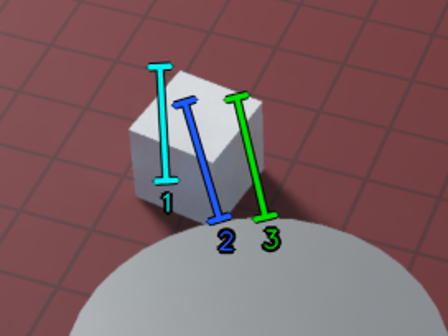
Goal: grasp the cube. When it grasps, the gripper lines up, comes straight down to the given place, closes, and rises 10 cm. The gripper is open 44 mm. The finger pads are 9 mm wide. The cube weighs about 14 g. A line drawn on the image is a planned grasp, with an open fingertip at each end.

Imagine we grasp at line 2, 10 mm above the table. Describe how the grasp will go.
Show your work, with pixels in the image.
Open fingertips: (184, 102) and (219, 218)
Way in: clear.
The fingers overlap it by 15 mm from their tips.
Width at the pads: 34 mm
Once gripped, the pads press on it head-on.
Weight: about 14 g
Center of mass: (198, 149), 1 mm horizontally from the middle of where it's gripped
The pads can hold that.
Answer: It's held firmly, and lifts cleanly.
